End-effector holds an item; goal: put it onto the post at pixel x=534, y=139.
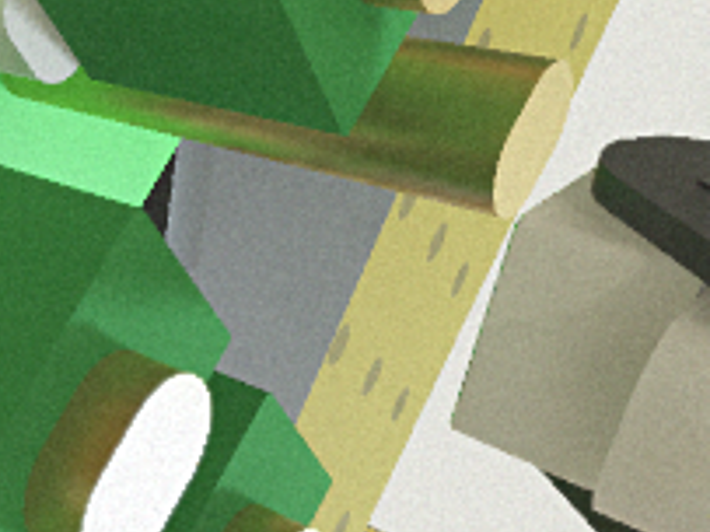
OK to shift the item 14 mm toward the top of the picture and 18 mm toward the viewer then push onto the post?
No. That move goes the wrong way. Tilt the item's tail end 4 deg toward the top of the picture and 3 deg toward the viewer, pivoting on its leading end. Turn it 44 deg anticlockwise, as seen from its tail end. Move the item 14 mm toward the top of the picture and 18 mm away from the viewer. Then guide it straight on.

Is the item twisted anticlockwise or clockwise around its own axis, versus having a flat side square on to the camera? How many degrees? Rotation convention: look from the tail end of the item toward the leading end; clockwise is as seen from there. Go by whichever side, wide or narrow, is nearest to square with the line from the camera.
Anticlockwise, 23 deg

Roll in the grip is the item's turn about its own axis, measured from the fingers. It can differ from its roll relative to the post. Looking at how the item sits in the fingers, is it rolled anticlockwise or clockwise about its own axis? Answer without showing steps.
Clockwise

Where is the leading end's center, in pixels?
(540,282)

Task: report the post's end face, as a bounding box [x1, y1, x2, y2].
[493, 60, 572, 218]

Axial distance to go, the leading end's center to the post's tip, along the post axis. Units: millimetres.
9 mm

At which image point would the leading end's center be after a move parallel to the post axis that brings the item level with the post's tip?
(429,251)

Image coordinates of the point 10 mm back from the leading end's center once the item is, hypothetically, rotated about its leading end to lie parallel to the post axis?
(675,321)
